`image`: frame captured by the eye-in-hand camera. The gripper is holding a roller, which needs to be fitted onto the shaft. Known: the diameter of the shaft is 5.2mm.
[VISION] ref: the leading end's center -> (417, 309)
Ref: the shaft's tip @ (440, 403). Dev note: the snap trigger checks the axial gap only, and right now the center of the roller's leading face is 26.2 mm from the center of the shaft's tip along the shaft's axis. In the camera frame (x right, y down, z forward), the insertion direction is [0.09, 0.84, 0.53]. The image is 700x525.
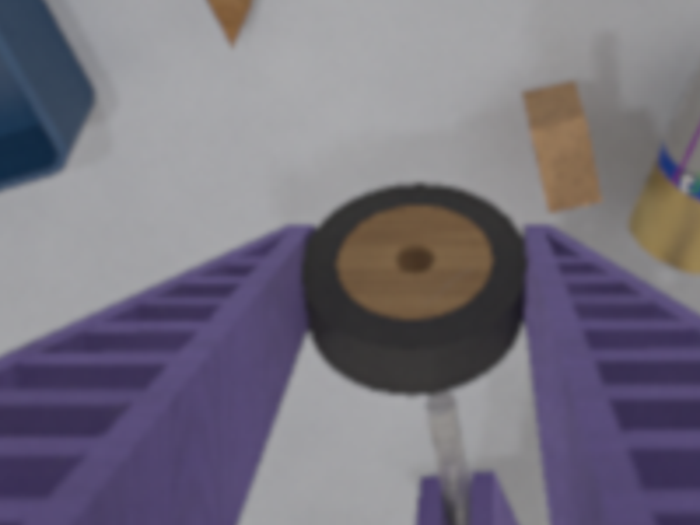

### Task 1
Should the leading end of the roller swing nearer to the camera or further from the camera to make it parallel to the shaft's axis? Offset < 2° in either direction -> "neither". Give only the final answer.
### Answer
Nearer
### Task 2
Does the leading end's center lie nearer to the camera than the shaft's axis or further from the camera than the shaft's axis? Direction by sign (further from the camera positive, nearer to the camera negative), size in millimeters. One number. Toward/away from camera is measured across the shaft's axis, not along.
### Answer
-4.7
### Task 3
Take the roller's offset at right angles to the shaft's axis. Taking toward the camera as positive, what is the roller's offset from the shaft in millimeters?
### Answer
4.7 mm
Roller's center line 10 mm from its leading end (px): (415, 263)
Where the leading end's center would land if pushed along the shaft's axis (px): (439, 426)
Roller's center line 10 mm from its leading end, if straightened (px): (407, 259)
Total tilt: 8°
